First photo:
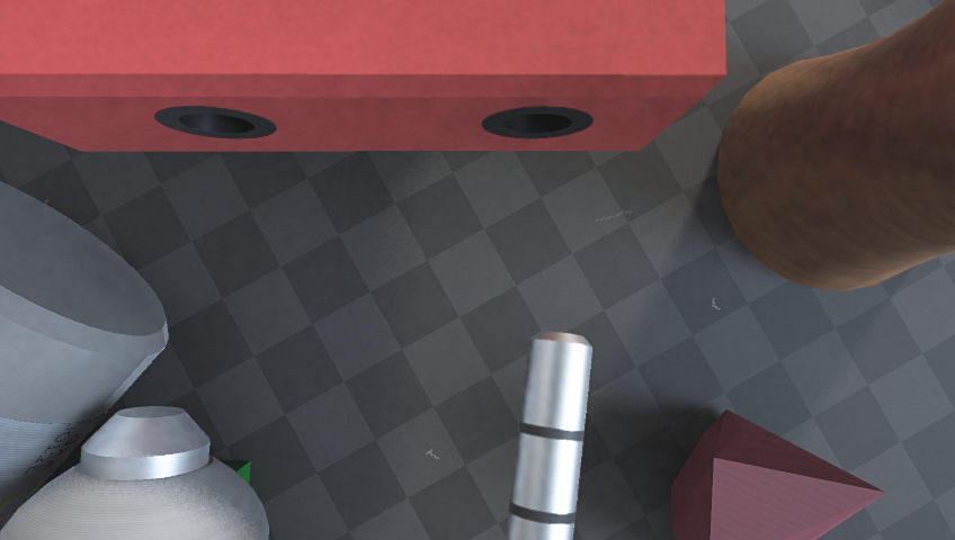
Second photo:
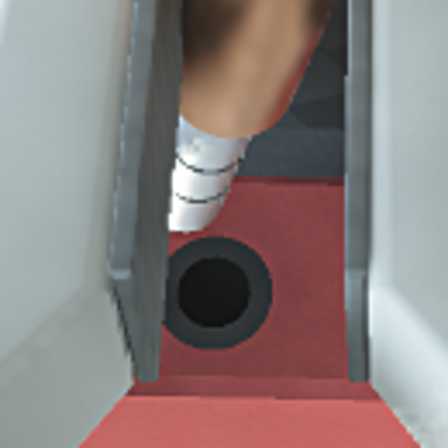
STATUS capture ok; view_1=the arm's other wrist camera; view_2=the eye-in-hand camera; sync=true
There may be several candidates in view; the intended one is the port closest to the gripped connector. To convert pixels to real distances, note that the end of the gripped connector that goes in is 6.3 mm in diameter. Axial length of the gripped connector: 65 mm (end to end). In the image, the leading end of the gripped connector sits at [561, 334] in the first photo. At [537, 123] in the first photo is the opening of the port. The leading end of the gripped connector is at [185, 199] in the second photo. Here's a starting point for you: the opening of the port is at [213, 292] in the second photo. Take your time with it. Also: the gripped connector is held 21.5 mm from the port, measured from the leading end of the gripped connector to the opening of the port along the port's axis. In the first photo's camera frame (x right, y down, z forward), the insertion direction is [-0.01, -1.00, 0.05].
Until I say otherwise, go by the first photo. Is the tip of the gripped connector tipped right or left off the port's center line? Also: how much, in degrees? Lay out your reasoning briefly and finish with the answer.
Tip at [561, 334]
10 mm back along its center line: [550, 435]
If it were straight, that would be at [563, 434]
The difference has a component of 12.7 px left
At about 10.18 px/mm, that's 12.7 / 10.18 = 1.2 mm
Its tail end leans asin(1.2 / 10) = 7° that way, so its tip points right
So: 7 degrees right
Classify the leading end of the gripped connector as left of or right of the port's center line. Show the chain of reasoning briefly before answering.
Tip at [561, 334], port at [537, 123]
Gap along the axis ≈ 21.5 mm
Pushed straight in, it lands at [558, 123]
Its miss has a component of 21.9 px right
Scale that way ≈ 9.83 px/mm
Offset = 21.9 / 9.83 = 2.2 mm
So: right
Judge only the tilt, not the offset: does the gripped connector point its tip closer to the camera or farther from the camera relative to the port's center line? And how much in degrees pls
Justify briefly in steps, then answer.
If it were straight, the gripped connector would be seen about 93° from end-on
It's seen about 86° from end-on
Its tail end leans 93 - 86 = 7° closer to the camera, so its tip points farther from the camera
So: 7 degrees farther
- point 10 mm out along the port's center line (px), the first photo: [538, 220]
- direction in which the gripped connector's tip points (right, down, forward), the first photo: [0.13, -0.98, 0.16]
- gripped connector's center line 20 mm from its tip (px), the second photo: [213, 121]
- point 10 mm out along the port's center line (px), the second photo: [212, 251]
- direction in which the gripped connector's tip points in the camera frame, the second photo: [-0.20, 0.50, 0.84]
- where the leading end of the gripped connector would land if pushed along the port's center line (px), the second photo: [190, 293]
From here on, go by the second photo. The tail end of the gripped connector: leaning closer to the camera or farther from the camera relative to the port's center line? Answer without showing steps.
closer
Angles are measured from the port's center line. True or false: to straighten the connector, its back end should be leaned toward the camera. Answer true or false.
false
